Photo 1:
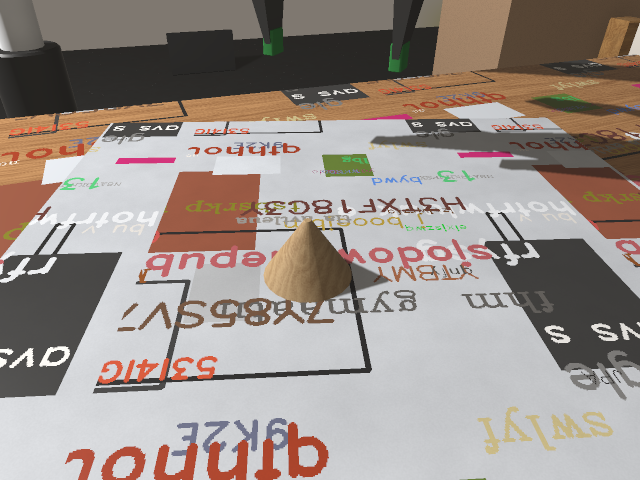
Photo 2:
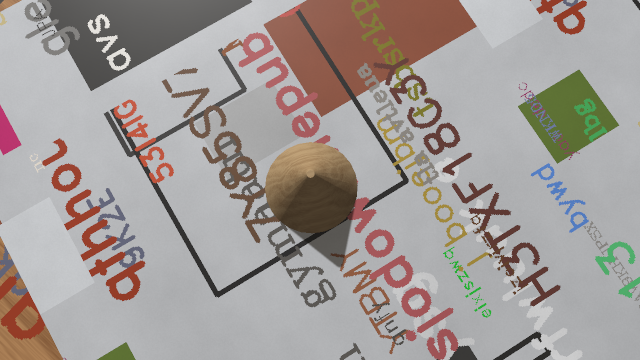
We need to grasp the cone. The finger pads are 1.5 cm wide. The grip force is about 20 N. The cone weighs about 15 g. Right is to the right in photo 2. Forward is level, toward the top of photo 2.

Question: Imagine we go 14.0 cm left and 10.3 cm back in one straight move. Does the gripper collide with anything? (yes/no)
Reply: no
